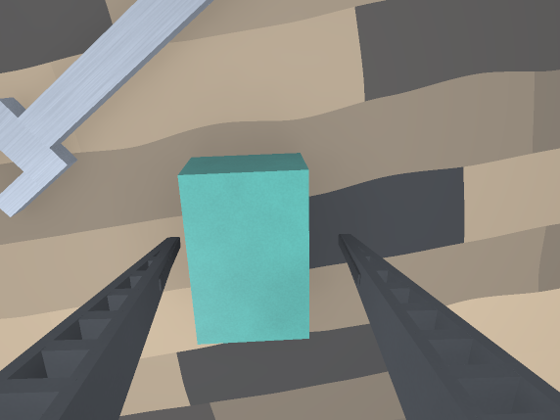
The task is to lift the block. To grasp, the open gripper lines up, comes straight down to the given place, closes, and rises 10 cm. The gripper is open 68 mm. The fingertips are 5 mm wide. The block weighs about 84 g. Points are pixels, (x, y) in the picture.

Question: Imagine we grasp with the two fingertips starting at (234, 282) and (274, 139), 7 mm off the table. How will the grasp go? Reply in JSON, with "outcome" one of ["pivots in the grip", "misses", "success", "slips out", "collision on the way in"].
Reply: {"outcome": "collision on the way in"}
